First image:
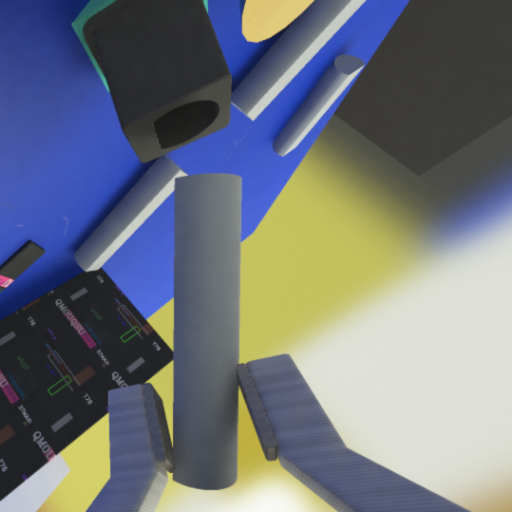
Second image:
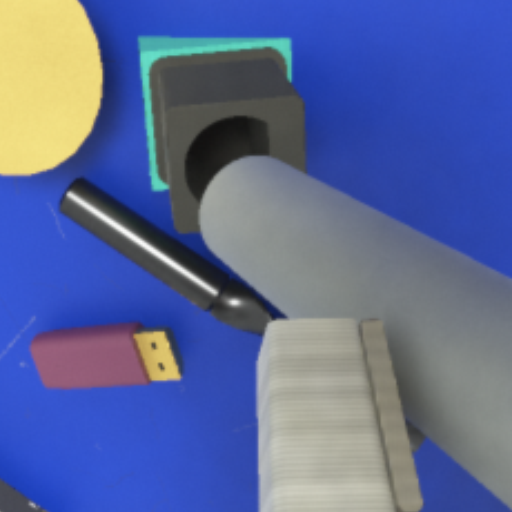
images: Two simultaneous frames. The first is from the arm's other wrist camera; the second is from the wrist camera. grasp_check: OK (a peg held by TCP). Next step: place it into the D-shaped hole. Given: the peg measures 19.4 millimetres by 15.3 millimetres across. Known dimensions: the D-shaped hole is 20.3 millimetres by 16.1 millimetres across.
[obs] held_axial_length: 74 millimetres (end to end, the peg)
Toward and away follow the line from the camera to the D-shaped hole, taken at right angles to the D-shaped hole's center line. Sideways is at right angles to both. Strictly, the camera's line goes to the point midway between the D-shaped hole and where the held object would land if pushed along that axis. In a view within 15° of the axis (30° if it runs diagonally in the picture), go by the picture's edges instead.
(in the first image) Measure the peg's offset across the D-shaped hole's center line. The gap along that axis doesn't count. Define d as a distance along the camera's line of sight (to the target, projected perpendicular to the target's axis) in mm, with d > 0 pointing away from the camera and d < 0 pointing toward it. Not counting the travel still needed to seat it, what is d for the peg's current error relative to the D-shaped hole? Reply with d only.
-1.3
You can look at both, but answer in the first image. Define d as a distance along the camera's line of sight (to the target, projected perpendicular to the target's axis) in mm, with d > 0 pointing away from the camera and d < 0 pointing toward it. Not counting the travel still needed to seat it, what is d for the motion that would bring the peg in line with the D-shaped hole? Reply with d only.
1.3
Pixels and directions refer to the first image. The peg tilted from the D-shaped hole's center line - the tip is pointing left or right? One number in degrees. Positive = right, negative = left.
18
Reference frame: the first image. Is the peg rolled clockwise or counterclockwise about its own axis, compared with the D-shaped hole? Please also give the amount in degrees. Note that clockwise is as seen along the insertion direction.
Clockwise, 4°
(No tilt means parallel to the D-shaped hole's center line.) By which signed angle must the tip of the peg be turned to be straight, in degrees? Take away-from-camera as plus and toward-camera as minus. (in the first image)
+4°
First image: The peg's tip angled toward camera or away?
toward
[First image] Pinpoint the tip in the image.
(198, 183)
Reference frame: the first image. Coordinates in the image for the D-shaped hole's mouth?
(179, 127)
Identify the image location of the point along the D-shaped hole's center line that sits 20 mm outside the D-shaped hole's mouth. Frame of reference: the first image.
(203, 196)
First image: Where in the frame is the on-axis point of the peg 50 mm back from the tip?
(196, 378)
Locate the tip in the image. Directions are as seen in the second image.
(252, 211)
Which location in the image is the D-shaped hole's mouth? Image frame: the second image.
(238, 167)
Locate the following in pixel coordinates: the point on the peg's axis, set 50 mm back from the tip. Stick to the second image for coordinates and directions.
(447, 342)
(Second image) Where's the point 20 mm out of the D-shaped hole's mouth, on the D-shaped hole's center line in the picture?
(254, 212)
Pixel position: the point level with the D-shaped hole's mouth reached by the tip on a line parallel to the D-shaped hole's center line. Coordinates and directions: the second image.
(238, 173)
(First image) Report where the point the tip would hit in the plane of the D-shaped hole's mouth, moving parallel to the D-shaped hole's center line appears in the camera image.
(178, 125)
